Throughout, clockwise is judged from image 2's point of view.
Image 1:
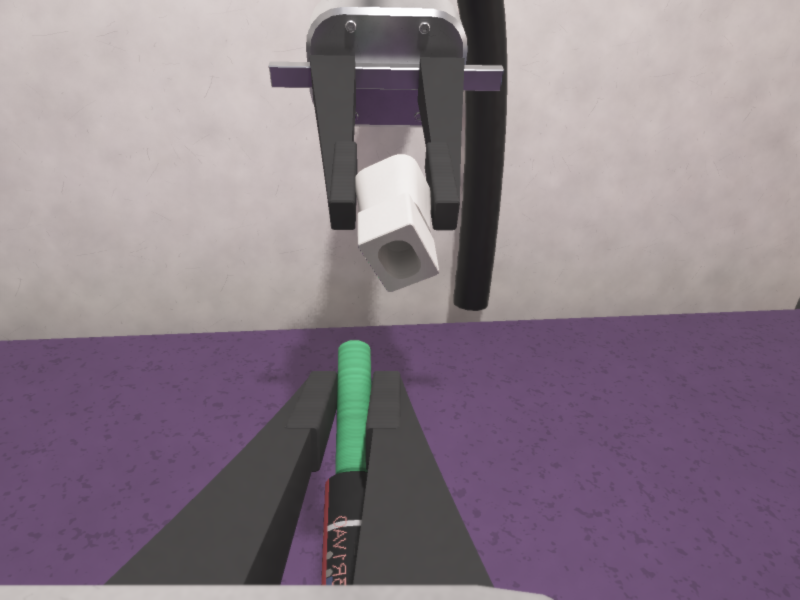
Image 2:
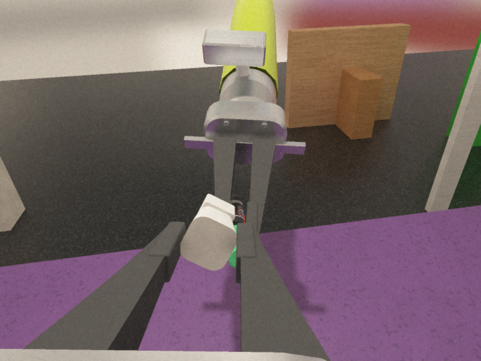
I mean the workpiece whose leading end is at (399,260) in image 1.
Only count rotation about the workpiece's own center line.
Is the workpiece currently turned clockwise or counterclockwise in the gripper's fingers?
clockwise
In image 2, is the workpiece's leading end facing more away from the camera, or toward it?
away
